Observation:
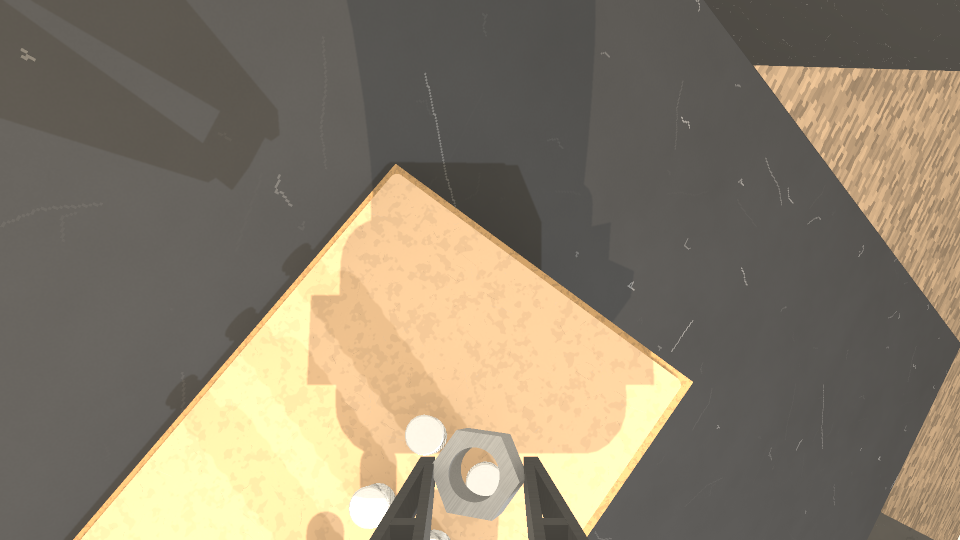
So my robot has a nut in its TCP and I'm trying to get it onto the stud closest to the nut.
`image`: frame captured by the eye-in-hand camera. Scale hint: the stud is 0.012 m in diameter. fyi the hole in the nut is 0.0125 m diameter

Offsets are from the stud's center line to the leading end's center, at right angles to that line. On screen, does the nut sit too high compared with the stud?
Yes
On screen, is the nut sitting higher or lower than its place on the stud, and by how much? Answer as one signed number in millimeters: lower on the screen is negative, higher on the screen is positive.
+5.1 mm
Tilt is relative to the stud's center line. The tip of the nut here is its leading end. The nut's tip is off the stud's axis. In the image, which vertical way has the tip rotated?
Up
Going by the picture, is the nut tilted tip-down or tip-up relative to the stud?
tip-up
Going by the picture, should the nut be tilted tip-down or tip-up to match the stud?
tip-down
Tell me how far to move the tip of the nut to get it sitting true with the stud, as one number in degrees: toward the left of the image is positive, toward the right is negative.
15.2°
